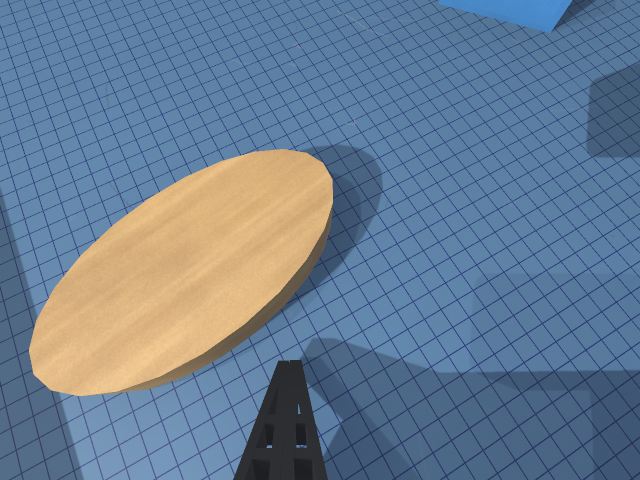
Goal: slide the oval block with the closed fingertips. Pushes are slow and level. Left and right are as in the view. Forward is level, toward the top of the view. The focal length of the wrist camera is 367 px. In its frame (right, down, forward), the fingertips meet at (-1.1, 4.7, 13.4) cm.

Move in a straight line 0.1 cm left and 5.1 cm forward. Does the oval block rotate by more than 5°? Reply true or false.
true

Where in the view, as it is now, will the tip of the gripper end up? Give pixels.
(291, 238)
